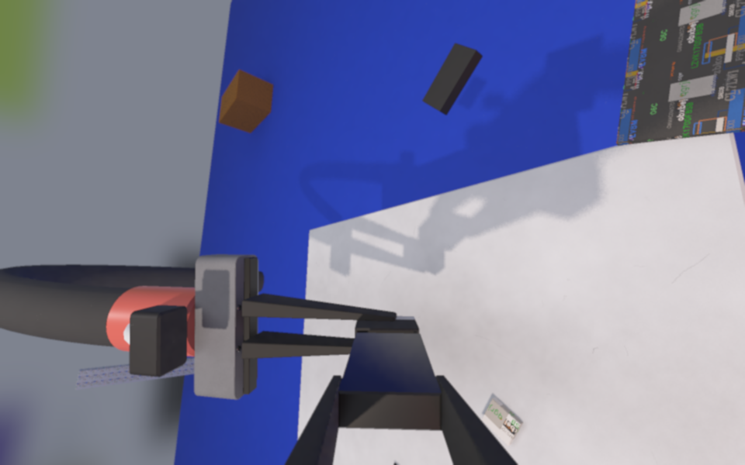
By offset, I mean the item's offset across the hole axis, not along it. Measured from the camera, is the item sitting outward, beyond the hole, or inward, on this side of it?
Inward

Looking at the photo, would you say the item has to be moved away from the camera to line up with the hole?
Yes

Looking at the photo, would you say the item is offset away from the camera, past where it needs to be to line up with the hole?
No
